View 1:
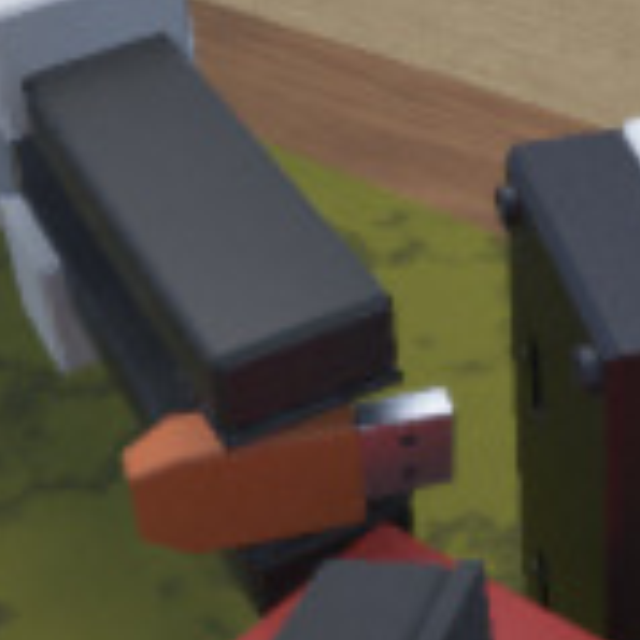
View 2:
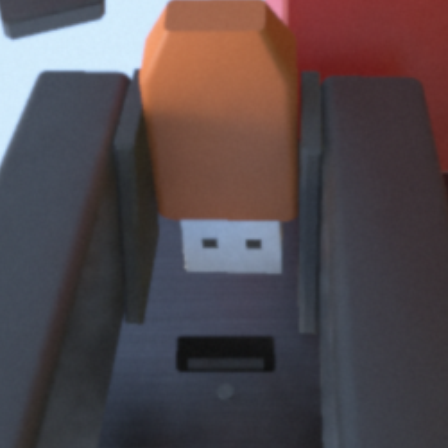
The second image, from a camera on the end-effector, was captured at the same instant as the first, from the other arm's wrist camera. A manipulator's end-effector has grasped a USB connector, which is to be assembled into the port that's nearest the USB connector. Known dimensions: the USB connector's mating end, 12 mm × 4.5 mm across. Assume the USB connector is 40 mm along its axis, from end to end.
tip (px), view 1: (450, 435)
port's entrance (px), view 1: (536, 380)
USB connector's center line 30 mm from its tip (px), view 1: (210, 481)
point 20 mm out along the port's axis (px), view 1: (381, 410)
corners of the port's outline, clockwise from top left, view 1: (529, 327), (540, 351), (543, 432), (532, 407)
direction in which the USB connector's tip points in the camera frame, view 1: [0.93, -0.18, 0.31]
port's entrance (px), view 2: (225, 353)
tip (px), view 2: (235, 258)
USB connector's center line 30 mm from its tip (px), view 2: (220, 82)
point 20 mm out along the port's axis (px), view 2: (220, 257)
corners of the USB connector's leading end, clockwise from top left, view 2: (188, 243), (283, 245), (283, 274), (186, 272)
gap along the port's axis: 12.5 mm
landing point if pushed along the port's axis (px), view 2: (237, 317)
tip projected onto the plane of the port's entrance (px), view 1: (548, 416)
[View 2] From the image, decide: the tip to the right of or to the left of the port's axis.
right
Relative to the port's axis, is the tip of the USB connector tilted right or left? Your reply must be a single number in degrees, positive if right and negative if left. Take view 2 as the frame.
1
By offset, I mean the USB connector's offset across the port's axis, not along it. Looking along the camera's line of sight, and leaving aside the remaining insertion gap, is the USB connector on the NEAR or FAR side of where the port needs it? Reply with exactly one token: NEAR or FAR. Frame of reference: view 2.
FAR
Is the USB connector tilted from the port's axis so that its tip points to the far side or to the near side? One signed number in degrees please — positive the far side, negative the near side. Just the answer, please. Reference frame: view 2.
-1
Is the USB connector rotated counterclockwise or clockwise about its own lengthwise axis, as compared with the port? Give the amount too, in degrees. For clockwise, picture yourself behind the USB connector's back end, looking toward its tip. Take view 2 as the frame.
clockwise, 3°
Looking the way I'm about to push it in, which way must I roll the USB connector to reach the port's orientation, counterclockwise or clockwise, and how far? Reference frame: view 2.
Counterclockwise, 3°.
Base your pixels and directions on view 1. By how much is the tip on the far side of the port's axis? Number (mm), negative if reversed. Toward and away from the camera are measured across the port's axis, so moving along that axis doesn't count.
-3.2
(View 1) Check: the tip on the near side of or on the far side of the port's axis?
near side
